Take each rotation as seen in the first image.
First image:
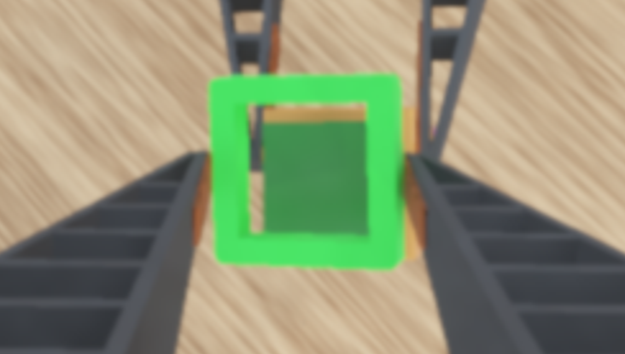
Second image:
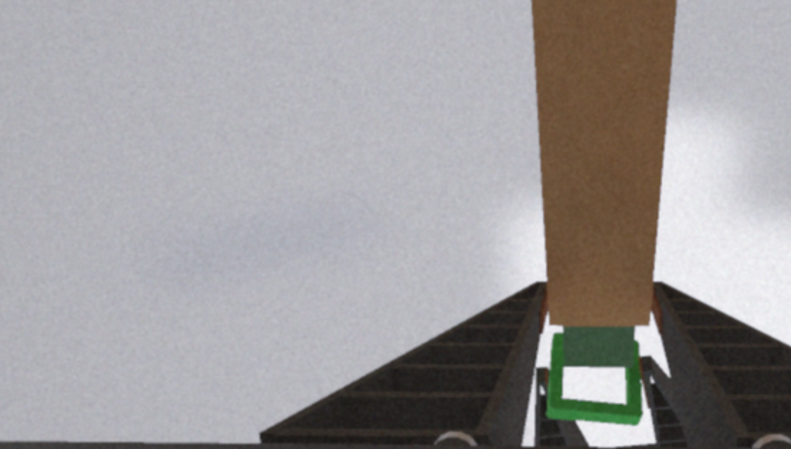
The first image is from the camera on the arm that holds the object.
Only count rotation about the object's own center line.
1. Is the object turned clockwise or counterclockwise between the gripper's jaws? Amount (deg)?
2° counterclockwise
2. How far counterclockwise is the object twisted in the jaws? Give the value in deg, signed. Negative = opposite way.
2
